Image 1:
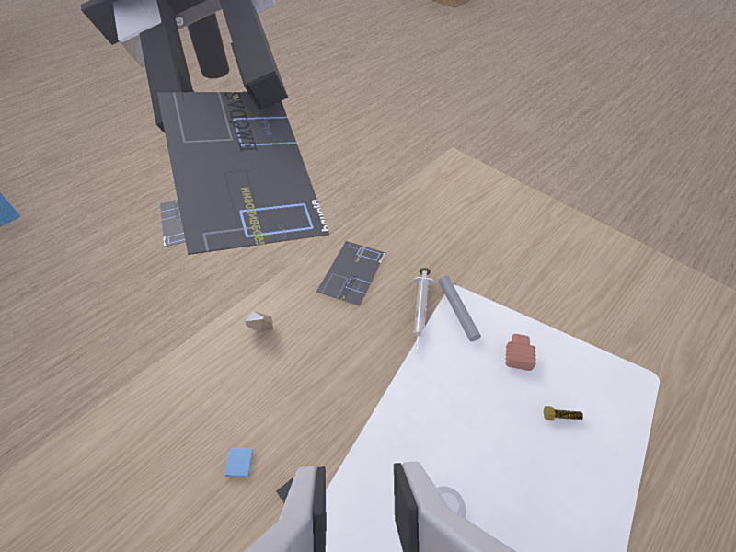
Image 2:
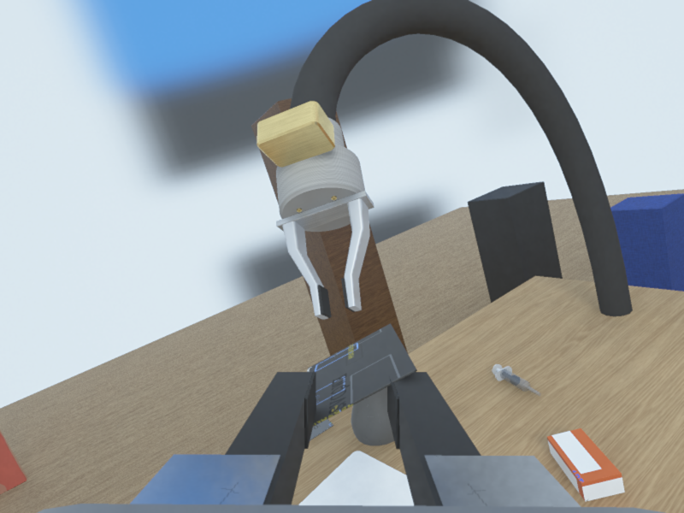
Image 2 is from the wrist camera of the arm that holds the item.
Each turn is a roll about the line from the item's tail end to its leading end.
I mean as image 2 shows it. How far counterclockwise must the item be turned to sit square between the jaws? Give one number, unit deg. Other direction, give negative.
-28
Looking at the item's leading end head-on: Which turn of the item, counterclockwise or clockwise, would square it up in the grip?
Counterclockwise
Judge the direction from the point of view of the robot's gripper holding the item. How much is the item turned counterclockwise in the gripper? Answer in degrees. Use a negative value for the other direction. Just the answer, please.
+28
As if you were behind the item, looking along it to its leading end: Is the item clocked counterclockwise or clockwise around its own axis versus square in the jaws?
Counterclockwise
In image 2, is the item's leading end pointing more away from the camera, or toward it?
Away
